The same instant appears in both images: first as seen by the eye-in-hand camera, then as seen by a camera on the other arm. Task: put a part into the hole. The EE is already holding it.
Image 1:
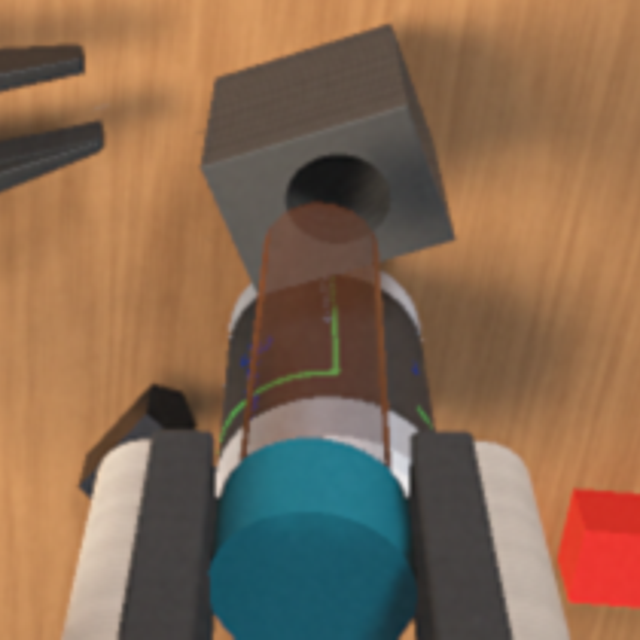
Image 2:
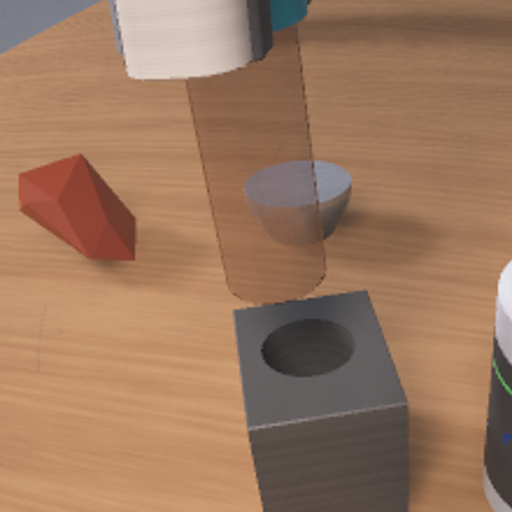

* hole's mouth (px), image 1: [337, 199]
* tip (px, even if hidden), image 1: [321, 249]
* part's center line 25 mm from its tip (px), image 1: [318, 352]
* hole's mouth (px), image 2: [308, 346]
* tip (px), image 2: [277, 277]
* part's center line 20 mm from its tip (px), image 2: [262, 189]
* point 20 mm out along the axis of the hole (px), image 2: [300, 268]
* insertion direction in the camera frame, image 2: [0.04, 0.73, 0.68]
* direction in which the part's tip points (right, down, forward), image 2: [0.07, 0.71, 0.70]
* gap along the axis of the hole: 20 mm
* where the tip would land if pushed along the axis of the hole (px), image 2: [286, 356]
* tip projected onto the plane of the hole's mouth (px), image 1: [319, 182]
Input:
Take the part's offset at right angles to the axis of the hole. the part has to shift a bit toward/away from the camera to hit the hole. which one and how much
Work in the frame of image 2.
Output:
away, 2 mm
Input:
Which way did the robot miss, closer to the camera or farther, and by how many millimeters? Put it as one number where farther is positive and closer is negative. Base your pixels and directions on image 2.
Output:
-2 mm
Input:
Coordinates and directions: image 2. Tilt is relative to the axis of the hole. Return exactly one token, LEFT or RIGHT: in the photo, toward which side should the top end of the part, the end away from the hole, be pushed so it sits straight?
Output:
RIGHT
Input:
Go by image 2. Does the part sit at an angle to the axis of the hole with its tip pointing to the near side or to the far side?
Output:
far side
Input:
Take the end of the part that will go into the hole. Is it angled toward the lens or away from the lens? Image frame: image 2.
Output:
Away from the lens
